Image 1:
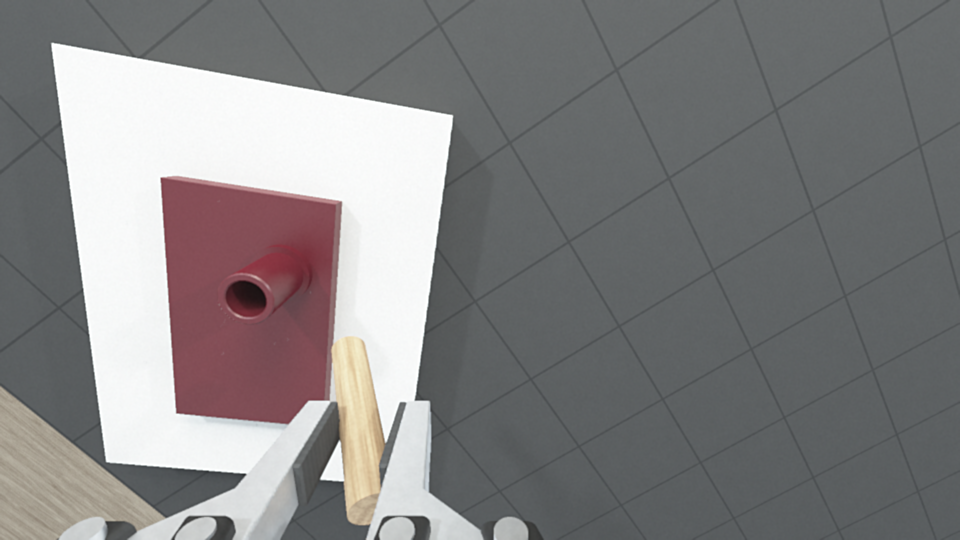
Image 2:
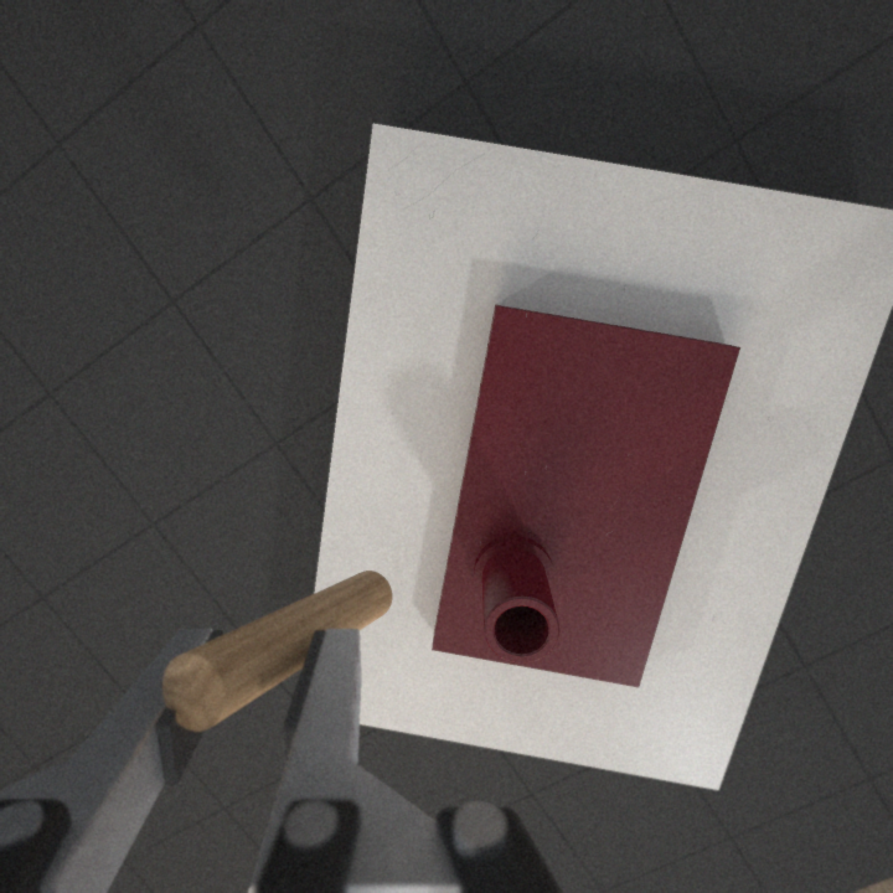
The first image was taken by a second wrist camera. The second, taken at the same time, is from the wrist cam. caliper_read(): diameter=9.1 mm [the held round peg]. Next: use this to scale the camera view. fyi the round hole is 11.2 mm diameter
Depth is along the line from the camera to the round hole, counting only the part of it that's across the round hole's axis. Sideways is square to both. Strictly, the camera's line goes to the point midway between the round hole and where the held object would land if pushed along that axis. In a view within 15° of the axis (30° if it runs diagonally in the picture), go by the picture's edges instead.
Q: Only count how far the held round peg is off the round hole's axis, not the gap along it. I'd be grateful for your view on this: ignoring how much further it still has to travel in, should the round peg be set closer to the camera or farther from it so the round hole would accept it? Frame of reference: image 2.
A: farther

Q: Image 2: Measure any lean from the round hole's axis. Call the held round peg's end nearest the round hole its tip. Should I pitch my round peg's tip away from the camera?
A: No.

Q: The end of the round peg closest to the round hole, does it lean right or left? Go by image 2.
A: It leans right.

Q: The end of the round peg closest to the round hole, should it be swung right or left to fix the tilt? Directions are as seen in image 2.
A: It should be swung left.

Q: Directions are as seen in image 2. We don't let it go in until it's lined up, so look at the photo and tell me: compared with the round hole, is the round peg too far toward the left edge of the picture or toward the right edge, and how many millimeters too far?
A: Toward the left edge, 30 mm

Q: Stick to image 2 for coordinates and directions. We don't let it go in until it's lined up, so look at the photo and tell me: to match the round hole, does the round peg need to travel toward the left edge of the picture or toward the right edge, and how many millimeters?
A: Toward the right edge, 30 mm
